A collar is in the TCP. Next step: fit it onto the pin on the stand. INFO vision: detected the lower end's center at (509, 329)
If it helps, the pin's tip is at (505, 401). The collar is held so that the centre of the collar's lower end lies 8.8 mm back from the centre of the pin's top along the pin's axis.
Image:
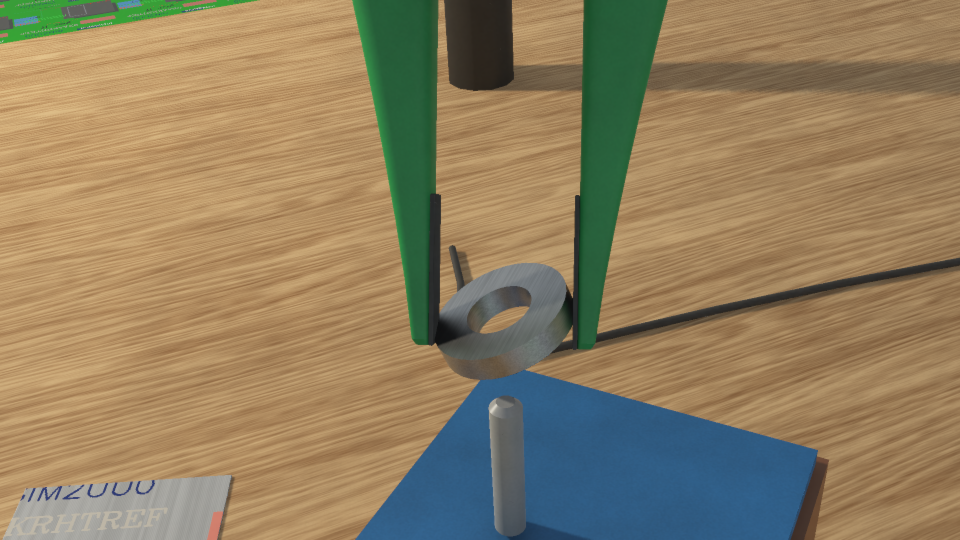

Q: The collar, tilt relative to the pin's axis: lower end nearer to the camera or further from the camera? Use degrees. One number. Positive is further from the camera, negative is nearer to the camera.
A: 2
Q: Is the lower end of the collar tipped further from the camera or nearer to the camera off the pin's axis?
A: further
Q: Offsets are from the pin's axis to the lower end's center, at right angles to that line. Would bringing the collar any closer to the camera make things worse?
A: No
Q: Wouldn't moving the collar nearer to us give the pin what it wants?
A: Yes
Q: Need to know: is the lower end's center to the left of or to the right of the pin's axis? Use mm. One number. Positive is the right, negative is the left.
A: 1.7
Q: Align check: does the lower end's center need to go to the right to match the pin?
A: no
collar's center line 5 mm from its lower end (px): (502, 315)
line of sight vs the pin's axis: 50°
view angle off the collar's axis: 55°
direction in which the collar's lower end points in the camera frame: [0.39, 0.76, 0.52]
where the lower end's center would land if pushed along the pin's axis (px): (510, 356)
